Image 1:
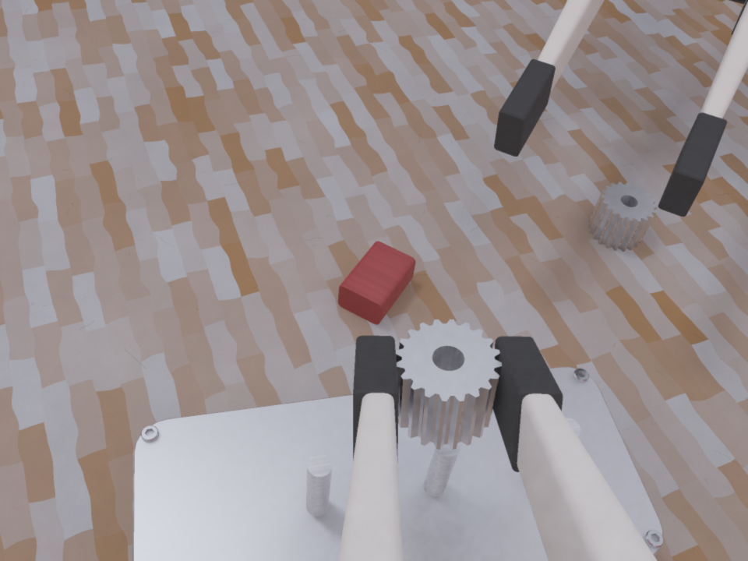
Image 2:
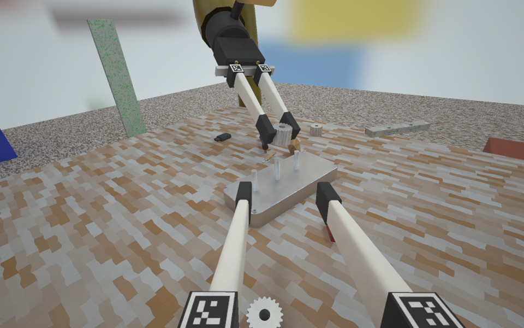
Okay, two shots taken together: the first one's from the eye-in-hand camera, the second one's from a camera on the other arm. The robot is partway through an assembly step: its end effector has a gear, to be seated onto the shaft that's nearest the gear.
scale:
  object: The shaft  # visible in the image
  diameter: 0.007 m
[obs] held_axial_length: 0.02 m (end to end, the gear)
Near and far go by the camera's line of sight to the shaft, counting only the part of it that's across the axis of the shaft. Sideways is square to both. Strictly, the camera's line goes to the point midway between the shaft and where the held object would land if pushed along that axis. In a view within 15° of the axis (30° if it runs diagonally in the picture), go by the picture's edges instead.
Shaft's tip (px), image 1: (448, 445)
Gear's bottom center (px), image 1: (442, 407)
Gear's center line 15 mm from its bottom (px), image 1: (446, 371)
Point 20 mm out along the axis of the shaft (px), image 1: (460, 411)
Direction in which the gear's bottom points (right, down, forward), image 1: [-0.01, 0.72, 0.70]
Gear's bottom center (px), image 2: (280, 141)
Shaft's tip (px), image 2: (276, 160)
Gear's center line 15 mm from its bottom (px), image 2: (281, 130)
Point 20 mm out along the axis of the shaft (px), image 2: (276, 146)
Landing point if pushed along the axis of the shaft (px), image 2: (280, 158)
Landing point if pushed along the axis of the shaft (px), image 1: (429, 449)

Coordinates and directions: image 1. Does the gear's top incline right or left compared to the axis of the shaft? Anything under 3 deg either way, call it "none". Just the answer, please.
Left

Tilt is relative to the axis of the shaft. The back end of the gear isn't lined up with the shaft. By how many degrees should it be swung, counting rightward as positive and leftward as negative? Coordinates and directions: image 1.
+6°

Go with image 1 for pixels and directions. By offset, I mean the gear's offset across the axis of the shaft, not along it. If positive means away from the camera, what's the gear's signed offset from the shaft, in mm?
-3 mm

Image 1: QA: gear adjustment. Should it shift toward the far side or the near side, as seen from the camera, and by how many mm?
Far side, 3 mm

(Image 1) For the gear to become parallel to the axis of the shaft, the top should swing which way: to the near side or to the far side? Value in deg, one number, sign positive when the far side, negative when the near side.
-4

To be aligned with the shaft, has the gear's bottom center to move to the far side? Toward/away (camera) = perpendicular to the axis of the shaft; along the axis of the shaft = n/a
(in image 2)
No
